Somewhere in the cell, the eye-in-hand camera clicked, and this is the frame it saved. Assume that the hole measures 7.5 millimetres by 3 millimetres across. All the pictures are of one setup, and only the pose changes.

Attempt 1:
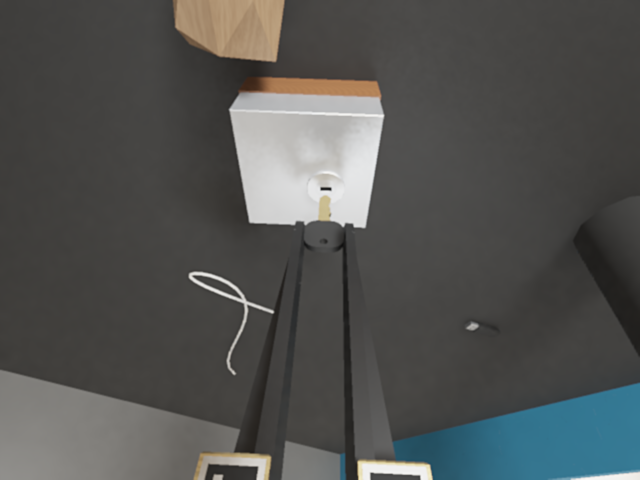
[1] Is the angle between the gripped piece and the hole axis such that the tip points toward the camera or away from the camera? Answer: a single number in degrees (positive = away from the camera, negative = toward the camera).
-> 0

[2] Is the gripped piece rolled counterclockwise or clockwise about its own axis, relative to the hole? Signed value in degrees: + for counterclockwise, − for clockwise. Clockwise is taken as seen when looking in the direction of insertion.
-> 0

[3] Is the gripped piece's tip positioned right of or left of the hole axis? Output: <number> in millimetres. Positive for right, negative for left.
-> 0.0

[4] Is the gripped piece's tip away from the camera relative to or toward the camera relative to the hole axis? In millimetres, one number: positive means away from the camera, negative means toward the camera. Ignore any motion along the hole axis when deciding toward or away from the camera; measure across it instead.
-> 0.0
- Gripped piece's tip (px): (325, 197)
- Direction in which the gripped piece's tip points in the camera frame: [0.04, -0.69, 0.72]

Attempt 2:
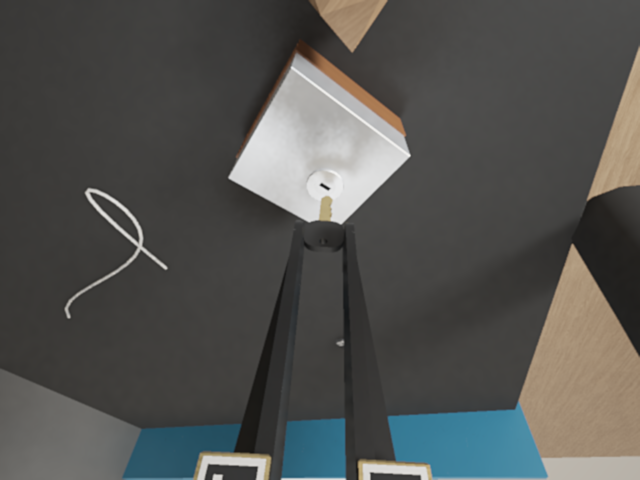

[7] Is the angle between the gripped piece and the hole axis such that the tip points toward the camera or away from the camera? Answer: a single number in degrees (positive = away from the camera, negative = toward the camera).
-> 1

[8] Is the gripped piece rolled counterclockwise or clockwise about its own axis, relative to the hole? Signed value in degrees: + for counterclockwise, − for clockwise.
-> 33

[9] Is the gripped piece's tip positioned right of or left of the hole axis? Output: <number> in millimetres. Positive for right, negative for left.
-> 1.7

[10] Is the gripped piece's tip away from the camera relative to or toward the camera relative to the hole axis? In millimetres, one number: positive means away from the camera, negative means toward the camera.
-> -0.6
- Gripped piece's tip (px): (327, 197)
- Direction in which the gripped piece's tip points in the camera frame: [0.07, -0.68, 0.73]

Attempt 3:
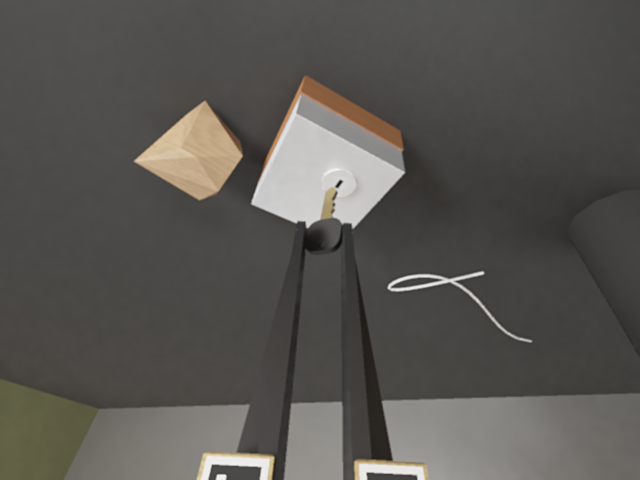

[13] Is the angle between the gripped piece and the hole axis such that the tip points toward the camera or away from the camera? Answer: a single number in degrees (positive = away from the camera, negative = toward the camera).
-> -8

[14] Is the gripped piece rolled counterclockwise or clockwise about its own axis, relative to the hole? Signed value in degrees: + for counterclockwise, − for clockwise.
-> -37

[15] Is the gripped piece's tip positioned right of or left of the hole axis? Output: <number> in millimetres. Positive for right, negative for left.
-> -3.6

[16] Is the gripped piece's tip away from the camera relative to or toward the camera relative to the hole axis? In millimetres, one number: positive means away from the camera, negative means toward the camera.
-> -15.1
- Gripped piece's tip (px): (332, 188)
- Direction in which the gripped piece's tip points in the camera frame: [0.16, -0.82, 0.55]

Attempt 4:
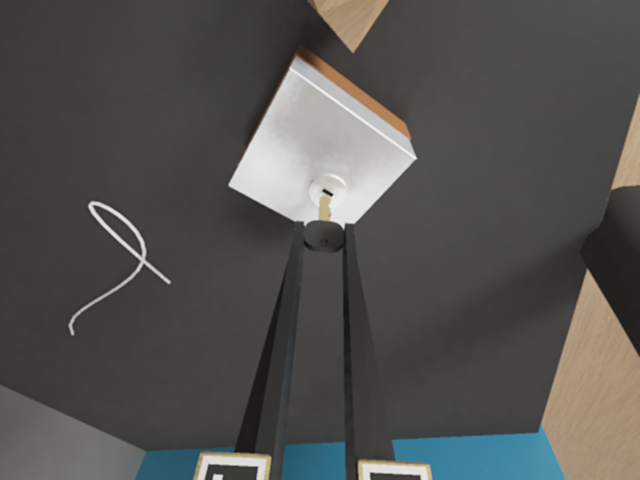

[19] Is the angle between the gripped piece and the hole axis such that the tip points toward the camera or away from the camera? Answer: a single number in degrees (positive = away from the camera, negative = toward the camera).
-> -3

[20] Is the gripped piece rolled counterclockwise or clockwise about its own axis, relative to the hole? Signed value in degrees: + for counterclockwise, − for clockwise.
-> 28

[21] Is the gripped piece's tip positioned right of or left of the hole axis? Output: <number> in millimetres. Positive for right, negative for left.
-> -1.1

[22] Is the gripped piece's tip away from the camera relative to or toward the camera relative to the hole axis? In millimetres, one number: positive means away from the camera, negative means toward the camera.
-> 1.1
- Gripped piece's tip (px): (325, 197)
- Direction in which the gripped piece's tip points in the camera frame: [0.04, -0.69, 0.72]

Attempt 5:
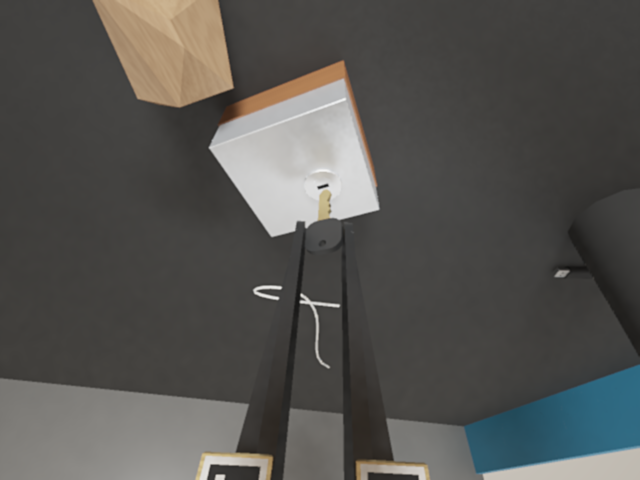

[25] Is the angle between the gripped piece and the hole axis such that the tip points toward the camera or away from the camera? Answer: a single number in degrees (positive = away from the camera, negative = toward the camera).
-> -5

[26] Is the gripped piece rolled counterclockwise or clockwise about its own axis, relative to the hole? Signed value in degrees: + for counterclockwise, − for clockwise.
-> 0

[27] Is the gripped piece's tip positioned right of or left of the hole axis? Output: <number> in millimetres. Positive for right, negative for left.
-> 1.8

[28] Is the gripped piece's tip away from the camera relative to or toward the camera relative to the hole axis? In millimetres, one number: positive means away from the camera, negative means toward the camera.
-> -3.6
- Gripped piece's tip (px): (326, 190)
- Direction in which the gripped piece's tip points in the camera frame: [0.04, -0.79, 0.61]

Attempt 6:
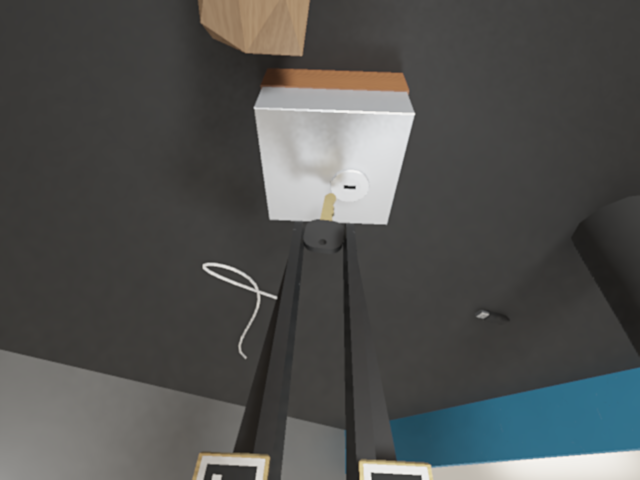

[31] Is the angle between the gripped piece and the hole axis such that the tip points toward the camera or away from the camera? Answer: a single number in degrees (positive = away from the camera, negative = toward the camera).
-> 1

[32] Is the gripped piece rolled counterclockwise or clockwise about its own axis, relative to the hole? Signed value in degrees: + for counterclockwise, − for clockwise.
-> 0

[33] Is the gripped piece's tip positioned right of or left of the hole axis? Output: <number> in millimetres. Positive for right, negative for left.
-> -10.8

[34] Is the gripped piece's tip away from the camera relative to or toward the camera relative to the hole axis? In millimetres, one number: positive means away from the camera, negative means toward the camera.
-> 0.1
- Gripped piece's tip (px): (331, 194)
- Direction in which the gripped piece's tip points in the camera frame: [0.14, -0.73, 0.67]
